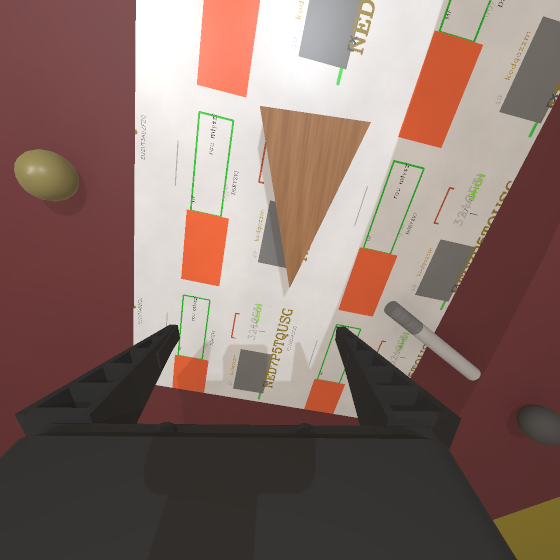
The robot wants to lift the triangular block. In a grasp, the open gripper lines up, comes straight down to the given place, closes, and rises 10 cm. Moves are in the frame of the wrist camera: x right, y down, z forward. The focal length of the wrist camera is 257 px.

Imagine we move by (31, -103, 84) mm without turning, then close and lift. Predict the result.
It's held firmly, and lifts cleanly.

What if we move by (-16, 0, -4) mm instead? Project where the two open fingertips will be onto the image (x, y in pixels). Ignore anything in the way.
(142, 333) and (303, 335)

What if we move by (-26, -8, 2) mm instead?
(128, 314) and (282, 316)
